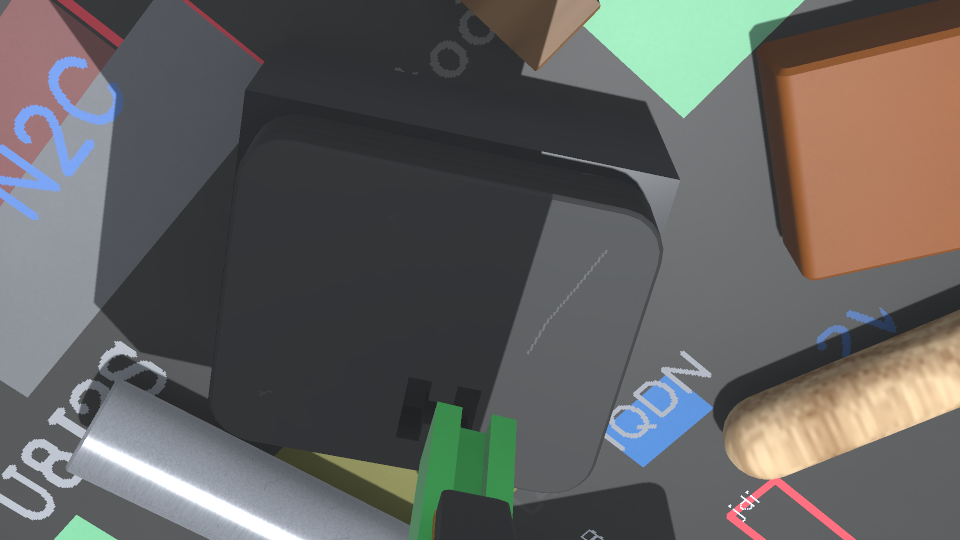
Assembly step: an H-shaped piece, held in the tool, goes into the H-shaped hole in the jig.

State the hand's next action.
Tilt the H-shaped piece's rear end 3° right and 4° toward the camera, pivoting on its leading end. Shift the H-shaped piece 4.7 mm left and 6.6 mm away from the camera. Then guide it straight in.
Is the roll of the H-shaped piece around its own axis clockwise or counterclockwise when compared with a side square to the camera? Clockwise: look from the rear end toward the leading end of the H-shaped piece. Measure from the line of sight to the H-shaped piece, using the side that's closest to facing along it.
Clockwise
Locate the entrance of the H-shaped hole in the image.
(438, 414)
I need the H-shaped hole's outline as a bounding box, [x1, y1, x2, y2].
[395, 378, 481, 448]
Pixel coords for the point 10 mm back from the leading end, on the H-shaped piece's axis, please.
(462, 488)
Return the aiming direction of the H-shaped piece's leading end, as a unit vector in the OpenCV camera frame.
[0.06, -0.51, 0.86]
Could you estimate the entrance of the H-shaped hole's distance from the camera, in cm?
17.3 cm
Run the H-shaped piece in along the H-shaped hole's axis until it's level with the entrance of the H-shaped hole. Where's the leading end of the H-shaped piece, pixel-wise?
(469, 381)
